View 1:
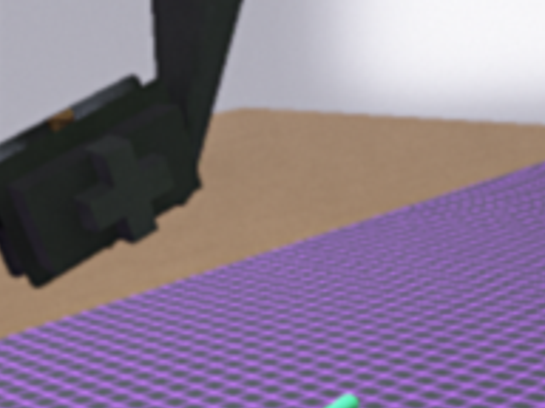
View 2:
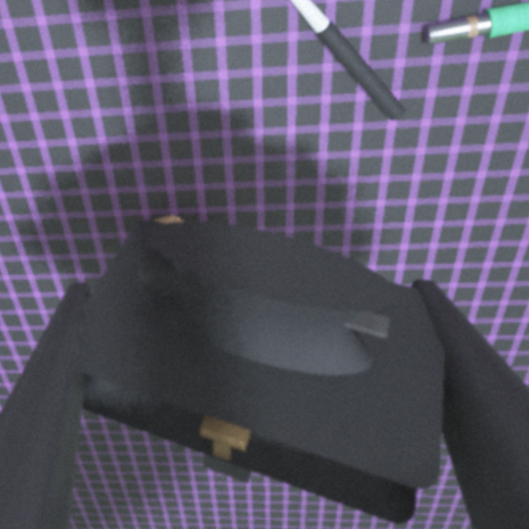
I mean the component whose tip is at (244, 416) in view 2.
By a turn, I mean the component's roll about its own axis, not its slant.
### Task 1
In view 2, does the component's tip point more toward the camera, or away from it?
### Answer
away
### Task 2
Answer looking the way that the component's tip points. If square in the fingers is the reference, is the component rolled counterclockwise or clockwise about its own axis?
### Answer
clockwise
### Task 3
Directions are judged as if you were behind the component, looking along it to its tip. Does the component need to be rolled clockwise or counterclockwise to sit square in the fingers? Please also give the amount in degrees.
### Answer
counterclockwise, 21°
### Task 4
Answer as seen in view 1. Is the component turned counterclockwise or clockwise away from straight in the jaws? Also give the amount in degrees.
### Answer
counterclockwise, 21°
